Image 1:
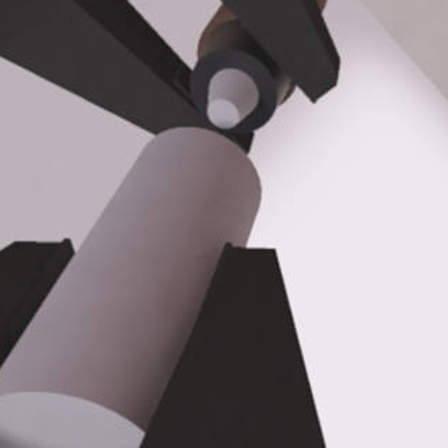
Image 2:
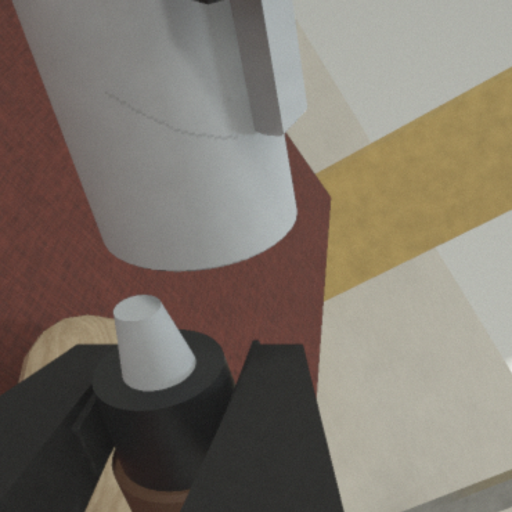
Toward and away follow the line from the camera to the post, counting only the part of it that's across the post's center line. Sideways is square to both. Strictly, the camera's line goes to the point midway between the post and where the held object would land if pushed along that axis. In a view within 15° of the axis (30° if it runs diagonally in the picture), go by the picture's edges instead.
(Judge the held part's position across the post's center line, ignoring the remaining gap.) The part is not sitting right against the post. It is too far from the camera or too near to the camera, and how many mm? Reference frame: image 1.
Too far from the camera, by 8.1 mm.
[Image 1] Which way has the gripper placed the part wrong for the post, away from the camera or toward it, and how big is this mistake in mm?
Away from the camera, 8.1 mm.
